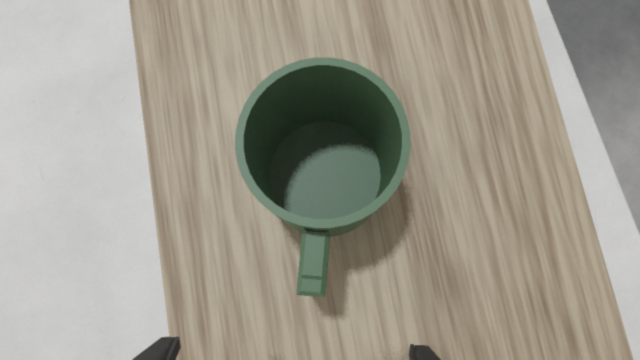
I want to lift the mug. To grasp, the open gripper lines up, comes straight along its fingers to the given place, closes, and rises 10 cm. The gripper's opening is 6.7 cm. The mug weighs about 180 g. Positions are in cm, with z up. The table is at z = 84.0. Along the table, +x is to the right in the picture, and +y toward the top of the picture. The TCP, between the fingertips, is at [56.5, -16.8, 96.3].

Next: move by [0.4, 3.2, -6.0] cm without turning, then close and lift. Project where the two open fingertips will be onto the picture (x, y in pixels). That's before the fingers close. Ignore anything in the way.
[237, 238] and [390, 242]

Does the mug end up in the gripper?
Yes

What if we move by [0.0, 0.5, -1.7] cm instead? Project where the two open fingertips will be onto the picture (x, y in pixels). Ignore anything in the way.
[197, 317] and [399, 324]

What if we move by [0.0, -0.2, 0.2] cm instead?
[177, 349] and [410, 357]

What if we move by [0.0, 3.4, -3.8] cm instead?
[217, 231] and [389, 236]

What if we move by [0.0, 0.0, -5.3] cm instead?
[223, 316] and [386, 321]
